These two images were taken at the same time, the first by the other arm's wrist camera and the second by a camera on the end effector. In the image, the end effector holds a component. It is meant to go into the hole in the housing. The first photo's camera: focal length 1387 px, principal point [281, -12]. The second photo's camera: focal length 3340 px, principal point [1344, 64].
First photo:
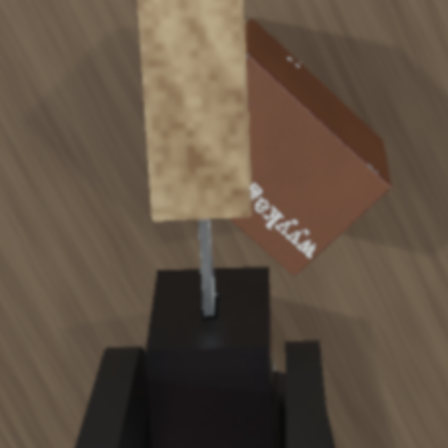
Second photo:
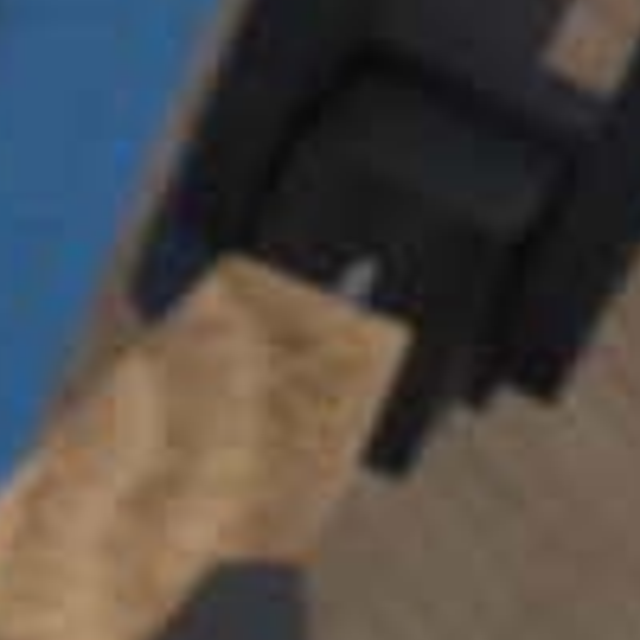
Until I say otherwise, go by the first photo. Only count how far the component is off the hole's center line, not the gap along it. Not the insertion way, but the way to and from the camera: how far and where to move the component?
2 mm farther from the camera
